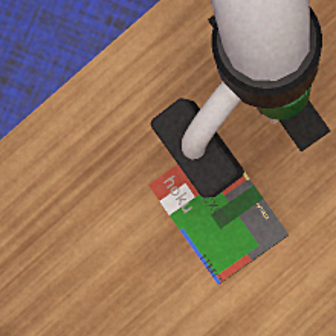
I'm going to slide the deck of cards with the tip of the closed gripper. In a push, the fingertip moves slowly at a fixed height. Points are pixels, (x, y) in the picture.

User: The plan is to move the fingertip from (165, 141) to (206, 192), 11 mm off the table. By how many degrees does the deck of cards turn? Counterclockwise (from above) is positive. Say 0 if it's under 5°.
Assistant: 0
